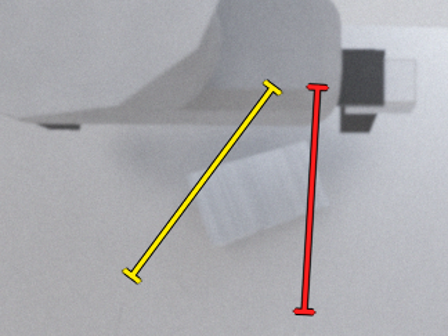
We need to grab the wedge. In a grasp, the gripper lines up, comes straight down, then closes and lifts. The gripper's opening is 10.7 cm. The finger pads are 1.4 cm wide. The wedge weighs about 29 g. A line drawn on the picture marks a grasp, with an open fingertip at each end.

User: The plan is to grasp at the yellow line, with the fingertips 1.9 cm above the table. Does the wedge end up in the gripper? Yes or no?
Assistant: No
